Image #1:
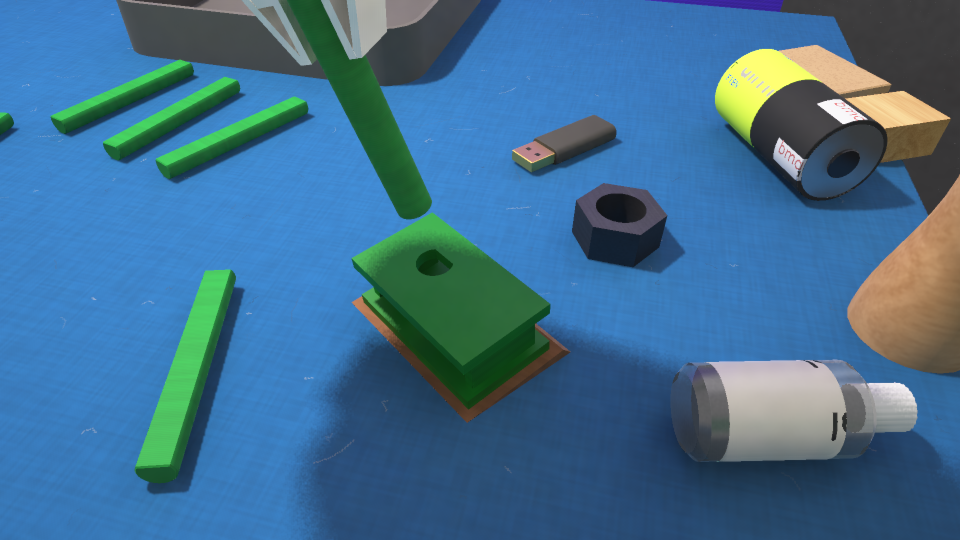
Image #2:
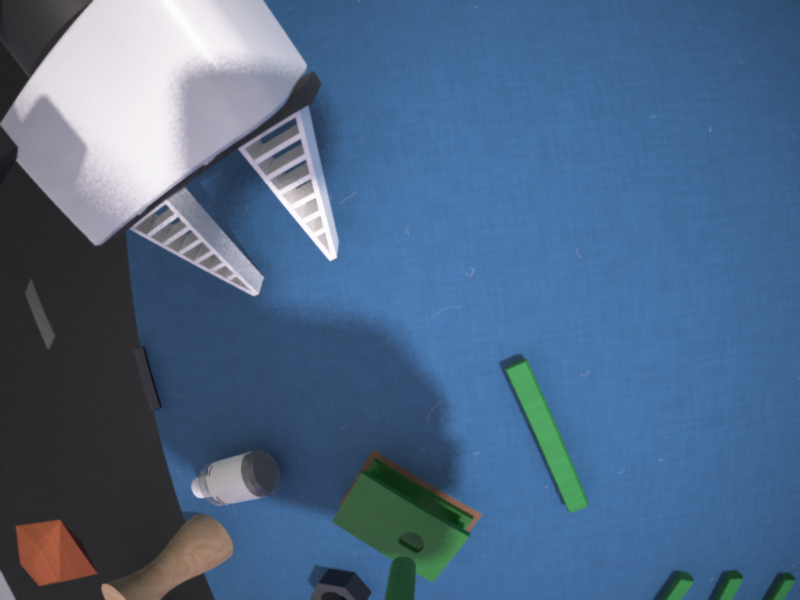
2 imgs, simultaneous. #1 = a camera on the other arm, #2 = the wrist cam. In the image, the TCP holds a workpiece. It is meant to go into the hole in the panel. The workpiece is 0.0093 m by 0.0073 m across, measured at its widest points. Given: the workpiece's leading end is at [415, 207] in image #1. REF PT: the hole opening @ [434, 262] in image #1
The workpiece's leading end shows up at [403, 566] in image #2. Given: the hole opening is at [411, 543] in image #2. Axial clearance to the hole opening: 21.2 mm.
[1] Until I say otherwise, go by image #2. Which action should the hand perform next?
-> Swing the workpiece's tail end 8 degrees left and 10 degrees to the far side, pivoting on its tip. Turn it 28 degrees clockwise, as seen from its tail end. Shift the workpiece 1.0 mm left and 2.8 mm to the far side. Then slide it straight in.
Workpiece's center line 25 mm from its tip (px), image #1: [376, 128]
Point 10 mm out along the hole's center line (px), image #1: [430, 235]
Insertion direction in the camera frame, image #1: [0.07, 0.71, 0.70]
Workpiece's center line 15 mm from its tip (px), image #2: [401, 586]
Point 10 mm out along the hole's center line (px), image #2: [405, 555]
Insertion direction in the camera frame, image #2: [0.25, 0.00, 0.97]
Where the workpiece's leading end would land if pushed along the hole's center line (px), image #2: [415, 539]
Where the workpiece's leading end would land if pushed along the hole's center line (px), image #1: [425, 266]
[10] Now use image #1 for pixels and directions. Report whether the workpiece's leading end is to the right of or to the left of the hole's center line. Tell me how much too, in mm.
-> 2.8 mm left
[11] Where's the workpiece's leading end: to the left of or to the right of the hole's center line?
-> Left
